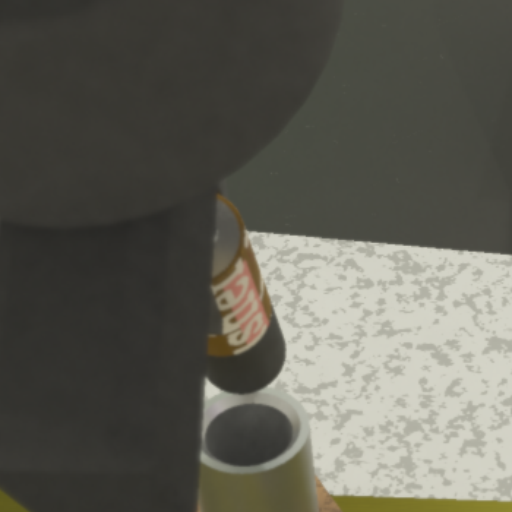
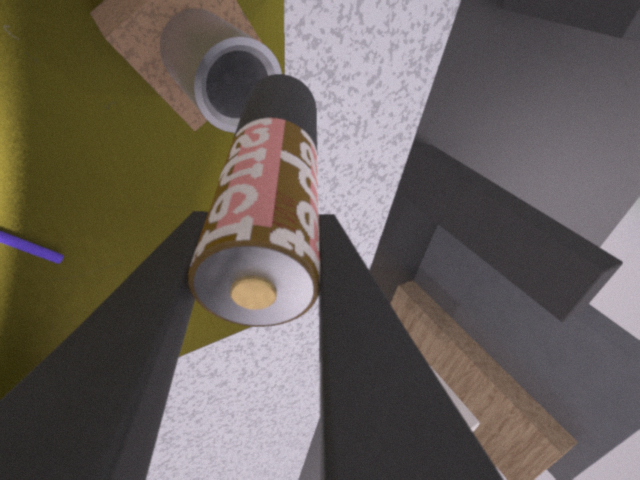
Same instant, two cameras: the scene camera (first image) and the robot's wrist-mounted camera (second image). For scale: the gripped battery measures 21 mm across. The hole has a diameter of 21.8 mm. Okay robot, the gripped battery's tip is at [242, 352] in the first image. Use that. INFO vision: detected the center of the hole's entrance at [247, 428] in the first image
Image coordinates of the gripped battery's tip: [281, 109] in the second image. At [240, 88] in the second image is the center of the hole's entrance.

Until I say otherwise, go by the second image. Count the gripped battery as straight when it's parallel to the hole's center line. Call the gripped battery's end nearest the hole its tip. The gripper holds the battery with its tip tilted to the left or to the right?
The tip is tilted to the right.
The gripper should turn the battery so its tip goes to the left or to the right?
So the tip goes to the left.
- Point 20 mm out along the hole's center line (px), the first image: [239, 367]
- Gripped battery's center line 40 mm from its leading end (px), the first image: [215, 293]
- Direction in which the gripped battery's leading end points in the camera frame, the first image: [0.16, 0.35, 0.93]
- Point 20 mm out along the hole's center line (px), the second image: [266, 110]
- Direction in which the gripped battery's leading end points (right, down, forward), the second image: [-0.01, -0.67, 0.74]
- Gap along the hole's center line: 20.7 mm
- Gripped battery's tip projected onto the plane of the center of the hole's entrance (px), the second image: [254, 87]
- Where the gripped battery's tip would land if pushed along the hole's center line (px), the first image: [251, 415]
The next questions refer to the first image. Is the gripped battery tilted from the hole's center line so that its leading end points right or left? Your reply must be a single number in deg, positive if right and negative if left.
+6
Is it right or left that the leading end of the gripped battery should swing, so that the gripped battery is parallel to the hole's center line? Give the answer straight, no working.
Left
